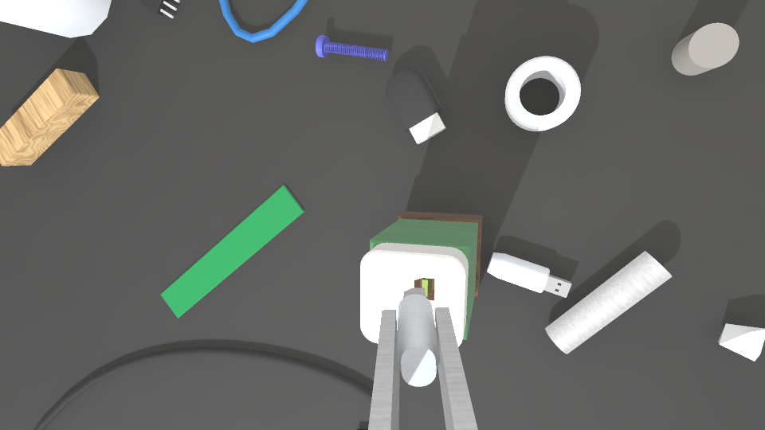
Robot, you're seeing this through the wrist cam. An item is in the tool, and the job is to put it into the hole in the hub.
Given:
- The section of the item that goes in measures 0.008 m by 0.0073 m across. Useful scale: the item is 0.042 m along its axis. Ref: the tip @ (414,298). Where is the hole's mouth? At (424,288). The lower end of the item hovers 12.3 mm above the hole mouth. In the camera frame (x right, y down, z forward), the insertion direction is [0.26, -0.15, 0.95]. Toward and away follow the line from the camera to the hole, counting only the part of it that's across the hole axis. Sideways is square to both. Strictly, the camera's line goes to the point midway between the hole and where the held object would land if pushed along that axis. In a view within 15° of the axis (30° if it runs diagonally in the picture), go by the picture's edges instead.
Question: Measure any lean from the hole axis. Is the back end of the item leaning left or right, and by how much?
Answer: Right, 13°
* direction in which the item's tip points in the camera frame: [0.05, -0.21, 0.98]
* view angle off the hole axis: 20°
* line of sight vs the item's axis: 23°
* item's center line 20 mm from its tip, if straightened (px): (401,320)
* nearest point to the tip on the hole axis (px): (418,300)
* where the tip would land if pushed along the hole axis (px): (420,287)
